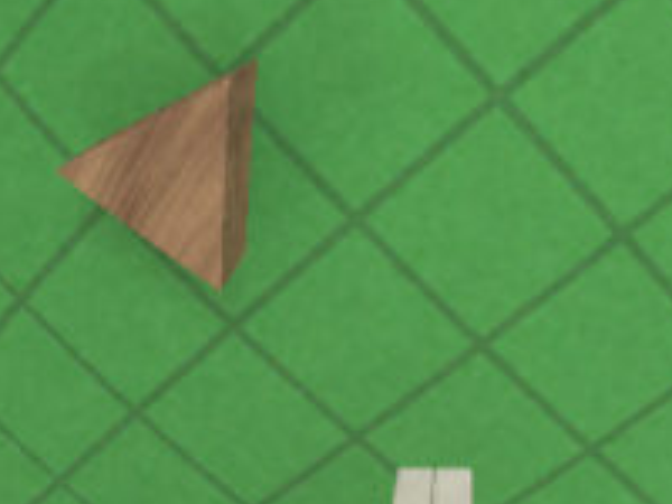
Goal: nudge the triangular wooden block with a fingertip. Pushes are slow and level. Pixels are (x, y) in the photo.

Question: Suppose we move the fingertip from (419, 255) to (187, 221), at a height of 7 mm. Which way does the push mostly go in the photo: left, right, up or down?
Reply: left

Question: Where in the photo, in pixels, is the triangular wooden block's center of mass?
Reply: (181, 167)

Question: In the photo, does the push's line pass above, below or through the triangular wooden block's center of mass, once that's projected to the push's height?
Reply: Below it

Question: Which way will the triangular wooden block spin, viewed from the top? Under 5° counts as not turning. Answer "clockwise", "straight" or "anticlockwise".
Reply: clockwise
